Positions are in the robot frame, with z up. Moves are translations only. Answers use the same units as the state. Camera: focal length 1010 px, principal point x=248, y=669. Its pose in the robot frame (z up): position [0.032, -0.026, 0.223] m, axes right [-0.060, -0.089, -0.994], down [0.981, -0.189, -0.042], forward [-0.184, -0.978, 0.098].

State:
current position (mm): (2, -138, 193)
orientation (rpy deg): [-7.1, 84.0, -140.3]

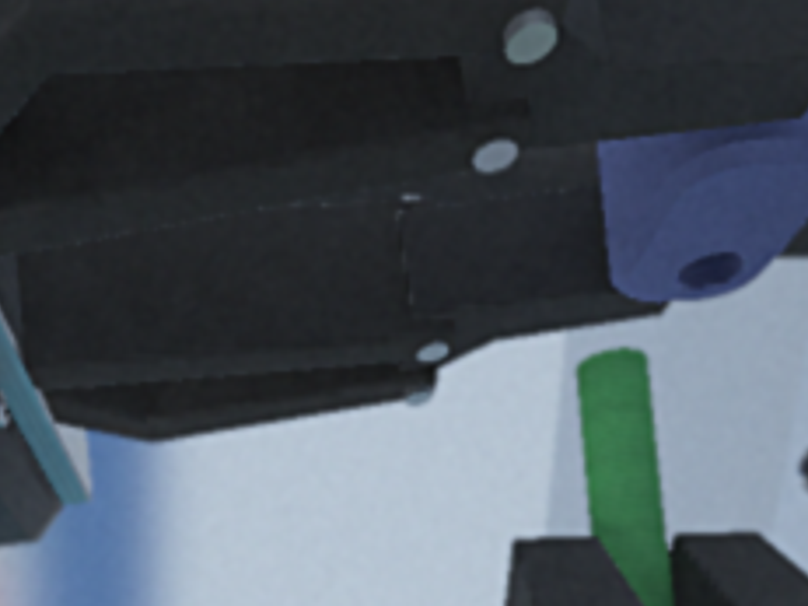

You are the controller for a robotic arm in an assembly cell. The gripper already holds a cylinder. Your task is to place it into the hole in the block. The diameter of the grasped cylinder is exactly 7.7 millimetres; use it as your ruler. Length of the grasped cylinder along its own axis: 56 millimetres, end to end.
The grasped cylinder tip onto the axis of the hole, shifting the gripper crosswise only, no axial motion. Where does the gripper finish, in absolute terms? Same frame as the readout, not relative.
(0, -157, 173)
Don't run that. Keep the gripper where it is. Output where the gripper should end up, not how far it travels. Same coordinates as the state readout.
(2, -138, 193)
